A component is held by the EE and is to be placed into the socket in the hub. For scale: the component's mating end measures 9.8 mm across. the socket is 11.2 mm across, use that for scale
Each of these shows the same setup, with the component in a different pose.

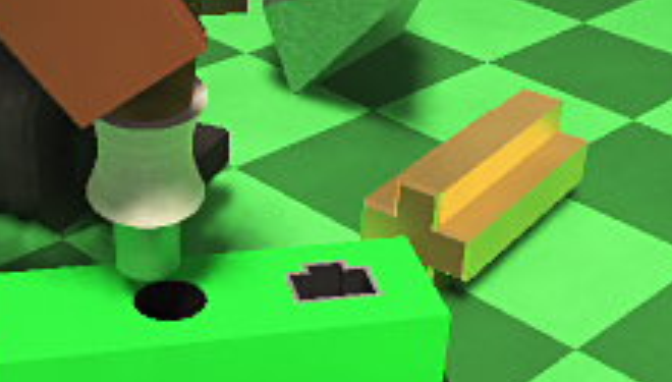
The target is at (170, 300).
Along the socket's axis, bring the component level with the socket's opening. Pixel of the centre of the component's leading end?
(149, 300)

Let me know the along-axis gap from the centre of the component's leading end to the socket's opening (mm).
7.3

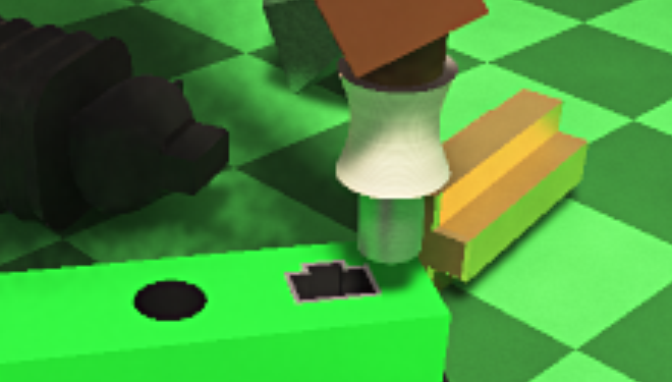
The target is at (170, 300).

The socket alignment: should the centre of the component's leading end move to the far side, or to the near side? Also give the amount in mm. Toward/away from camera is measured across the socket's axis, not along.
2.5 mm to the near side

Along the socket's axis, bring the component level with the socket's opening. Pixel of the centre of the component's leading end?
(384, 297)

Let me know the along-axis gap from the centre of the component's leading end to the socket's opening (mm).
9.2

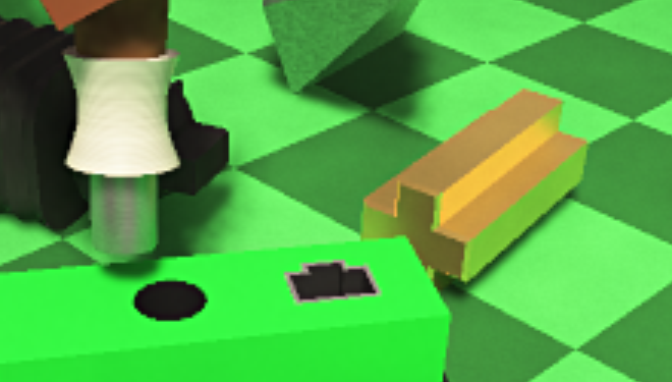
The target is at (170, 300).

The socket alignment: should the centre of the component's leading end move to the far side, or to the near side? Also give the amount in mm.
5.6 mm to the near side

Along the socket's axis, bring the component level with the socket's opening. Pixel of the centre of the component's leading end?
(126, 281)

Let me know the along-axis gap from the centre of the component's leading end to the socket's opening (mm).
6.5

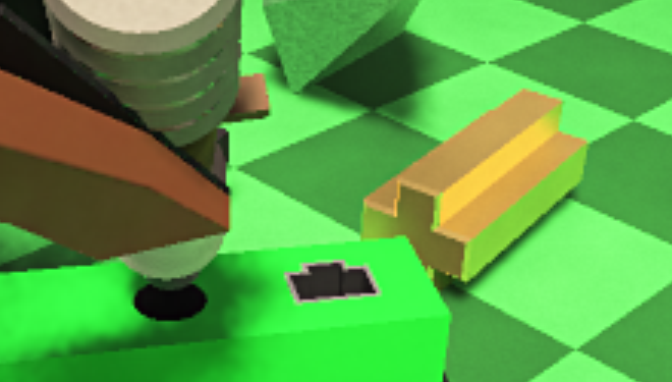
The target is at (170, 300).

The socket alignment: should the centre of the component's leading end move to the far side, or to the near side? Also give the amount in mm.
1.8 mm to the near side

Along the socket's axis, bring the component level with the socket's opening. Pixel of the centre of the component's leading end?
(171, 293)

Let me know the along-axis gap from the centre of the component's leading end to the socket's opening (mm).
6.0

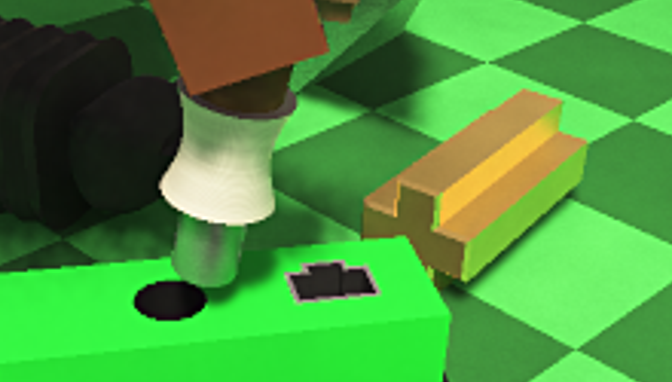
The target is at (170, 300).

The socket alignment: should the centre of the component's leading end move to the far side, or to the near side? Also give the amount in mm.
1.2 mm to the far side

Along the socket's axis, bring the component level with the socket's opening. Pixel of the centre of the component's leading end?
(204, 303)

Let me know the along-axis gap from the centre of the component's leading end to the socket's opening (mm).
6.2

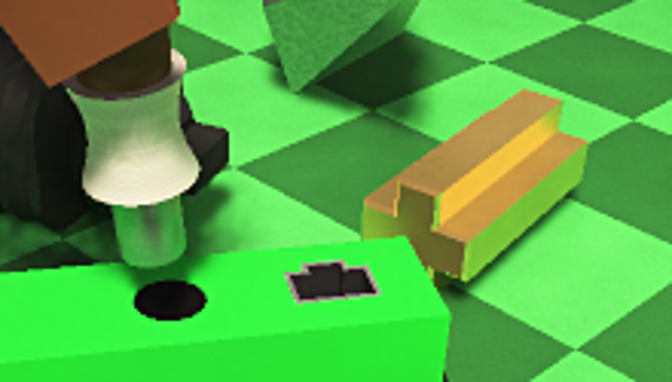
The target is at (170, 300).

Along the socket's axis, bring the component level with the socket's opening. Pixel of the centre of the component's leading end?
(155, 299)

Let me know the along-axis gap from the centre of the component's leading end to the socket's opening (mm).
9.0

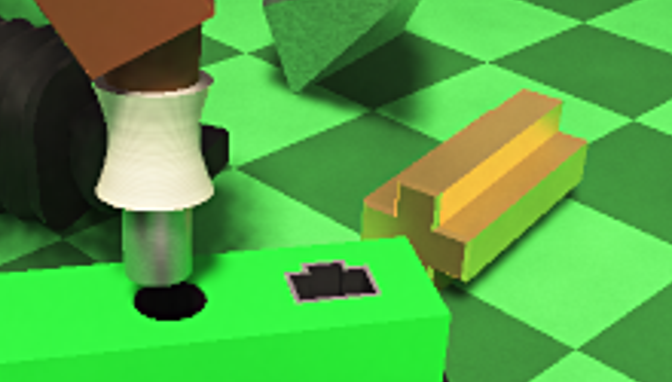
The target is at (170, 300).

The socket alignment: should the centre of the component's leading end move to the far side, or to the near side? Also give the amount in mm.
2.3 mm to the far side

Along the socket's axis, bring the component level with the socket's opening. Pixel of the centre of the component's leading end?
(159, 309)

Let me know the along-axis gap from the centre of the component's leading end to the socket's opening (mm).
6.5

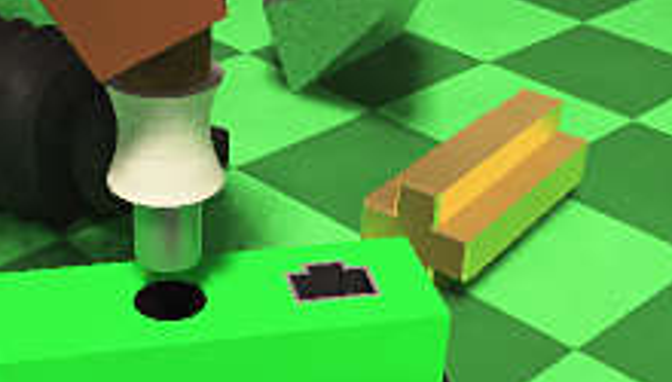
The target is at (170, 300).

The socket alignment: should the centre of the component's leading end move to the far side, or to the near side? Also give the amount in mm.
0.0 mm

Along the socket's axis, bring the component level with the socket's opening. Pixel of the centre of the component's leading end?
(170, 300)

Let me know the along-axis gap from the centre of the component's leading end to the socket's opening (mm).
8.0
